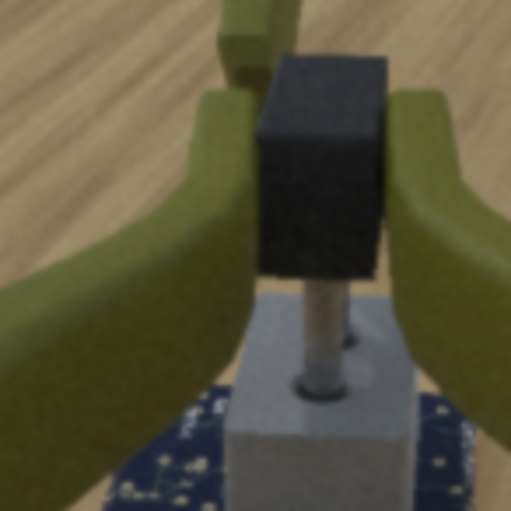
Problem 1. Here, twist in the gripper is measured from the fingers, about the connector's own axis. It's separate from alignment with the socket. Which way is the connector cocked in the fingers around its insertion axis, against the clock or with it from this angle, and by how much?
With the clock, 5°
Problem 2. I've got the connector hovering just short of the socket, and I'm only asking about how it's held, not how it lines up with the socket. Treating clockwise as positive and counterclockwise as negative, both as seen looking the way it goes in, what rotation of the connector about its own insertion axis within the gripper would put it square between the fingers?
-5°
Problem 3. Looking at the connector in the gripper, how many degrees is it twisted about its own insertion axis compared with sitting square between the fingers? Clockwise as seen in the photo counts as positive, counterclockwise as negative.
5°
